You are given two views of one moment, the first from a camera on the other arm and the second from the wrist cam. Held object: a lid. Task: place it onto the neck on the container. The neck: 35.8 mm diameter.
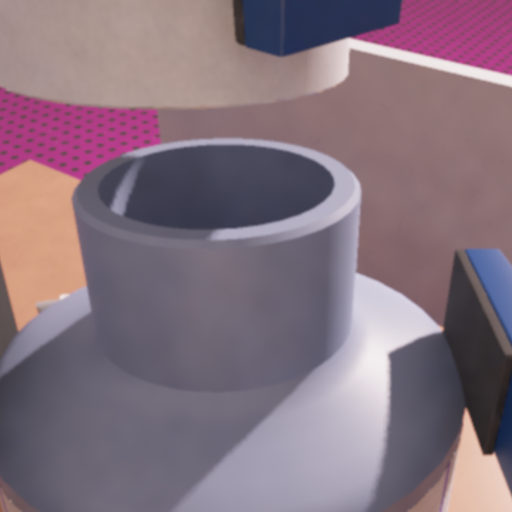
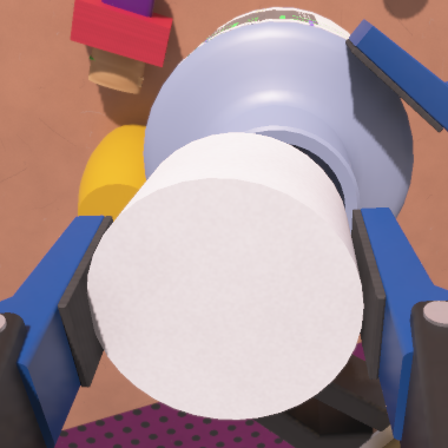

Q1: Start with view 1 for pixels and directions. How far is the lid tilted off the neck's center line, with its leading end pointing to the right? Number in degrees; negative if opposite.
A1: -1.3
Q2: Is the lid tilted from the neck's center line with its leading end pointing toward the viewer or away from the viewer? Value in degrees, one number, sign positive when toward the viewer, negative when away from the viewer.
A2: +2.0
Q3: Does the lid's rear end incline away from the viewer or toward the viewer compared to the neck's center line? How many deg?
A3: 2.0° away
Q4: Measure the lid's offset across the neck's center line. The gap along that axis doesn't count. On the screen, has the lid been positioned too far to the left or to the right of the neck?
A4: It has been positioned too far to the left.
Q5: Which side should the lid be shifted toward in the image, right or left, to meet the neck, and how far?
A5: Right, 4 mm
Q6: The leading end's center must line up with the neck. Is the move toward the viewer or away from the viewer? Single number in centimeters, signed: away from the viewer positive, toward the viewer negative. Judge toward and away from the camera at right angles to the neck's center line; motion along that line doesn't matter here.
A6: -0.5
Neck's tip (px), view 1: (217, 180)
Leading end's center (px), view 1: (175, 69)
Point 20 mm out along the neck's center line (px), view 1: (208, 5)
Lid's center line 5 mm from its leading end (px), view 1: (172, 24)
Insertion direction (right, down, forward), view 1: [0.00, 0.84, 0.54]
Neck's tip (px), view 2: (276, 210)
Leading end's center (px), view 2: (241, 239)
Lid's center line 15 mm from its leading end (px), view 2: (233, 273)
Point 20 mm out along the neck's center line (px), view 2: (274, 252)
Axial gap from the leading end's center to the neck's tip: 1.2 cm
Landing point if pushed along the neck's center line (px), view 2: (246, 214)
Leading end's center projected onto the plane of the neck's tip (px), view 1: (183, 168)
